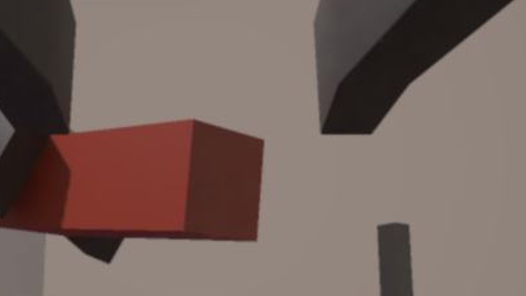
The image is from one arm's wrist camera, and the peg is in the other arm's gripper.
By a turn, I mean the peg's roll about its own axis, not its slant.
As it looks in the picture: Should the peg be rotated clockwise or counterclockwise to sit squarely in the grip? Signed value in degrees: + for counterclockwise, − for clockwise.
-13
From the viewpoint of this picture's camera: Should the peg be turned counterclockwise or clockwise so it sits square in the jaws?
Clockwise
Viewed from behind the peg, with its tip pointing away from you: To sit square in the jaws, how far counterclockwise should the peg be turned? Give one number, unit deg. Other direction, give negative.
13
